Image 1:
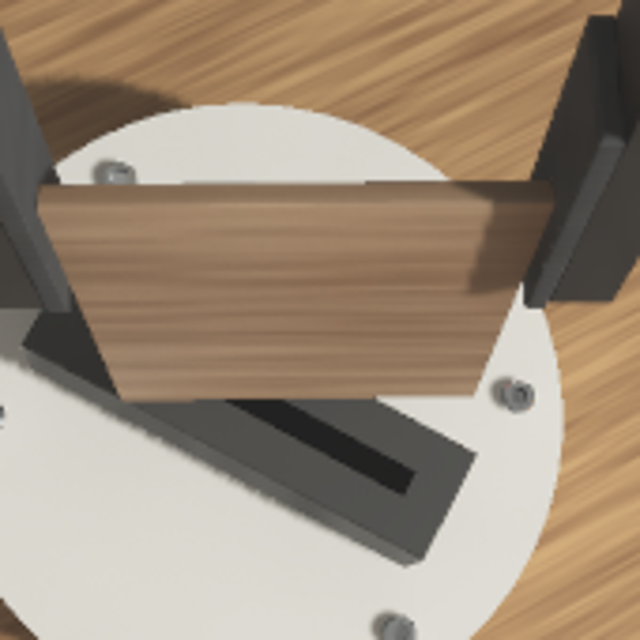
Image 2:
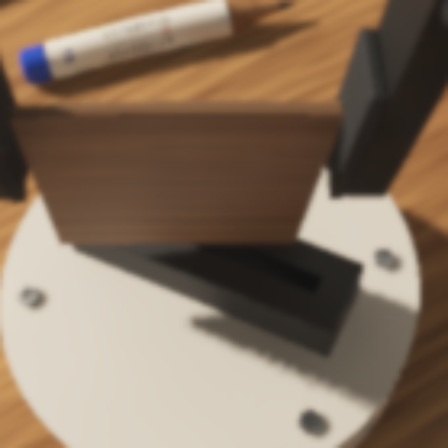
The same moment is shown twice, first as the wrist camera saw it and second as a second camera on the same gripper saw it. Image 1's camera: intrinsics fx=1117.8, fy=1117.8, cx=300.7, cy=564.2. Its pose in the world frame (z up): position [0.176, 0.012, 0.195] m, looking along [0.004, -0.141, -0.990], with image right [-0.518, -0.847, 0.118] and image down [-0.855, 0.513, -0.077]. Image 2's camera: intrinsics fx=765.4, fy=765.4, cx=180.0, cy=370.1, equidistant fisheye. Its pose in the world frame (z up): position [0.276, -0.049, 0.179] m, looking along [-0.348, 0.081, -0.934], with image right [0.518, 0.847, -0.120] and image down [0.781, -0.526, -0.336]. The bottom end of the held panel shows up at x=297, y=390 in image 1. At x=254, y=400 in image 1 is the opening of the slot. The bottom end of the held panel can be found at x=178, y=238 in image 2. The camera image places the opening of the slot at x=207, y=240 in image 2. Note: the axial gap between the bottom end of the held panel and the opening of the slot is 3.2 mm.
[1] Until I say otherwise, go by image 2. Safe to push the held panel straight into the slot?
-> Not yet. Tilt the held panel's upper end 5° left and 9° away from the camera, pivoting on its lower end. Twist it 28° clockwise, as seen from its upper end. Move the held panel 6.0 mm right. Then slide it straight in.
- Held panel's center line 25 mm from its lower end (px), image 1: x=297, y=315
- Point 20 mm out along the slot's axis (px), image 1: x=266, y=365
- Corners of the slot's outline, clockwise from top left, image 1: x=101, y=301, x=416, y=471, x=403, y=497, x=87, y=327
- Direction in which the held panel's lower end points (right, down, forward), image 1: [0.00, 0.21, 0.98]
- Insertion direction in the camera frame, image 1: [-0.12, 0.08, 0.99]
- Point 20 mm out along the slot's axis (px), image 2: x=198, y=189
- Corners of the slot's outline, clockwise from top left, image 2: x=109, y=194, x=322, y=277, x=314, y=293, x=100, y=208
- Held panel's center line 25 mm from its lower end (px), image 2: x=177, y=186
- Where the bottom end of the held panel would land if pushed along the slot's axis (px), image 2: x=179, y=245
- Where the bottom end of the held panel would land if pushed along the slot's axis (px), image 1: x=295, y=396
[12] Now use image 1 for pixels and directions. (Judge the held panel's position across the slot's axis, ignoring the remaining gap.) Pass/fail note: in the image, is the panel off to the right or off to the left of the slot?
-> Off to the right
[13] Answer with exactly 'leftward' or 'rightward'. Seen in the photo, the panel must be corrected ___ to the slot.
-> leftward
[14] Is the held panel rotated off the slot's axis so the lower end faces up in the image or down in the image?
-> Down
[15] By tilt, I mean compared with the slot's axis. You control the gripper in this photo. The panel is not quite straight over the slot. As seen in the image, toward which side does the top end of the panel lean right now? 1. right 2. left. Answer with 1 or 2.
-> 2
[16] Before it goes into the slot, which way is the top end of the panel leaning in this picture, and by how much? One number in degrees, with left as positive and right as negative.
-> 7°
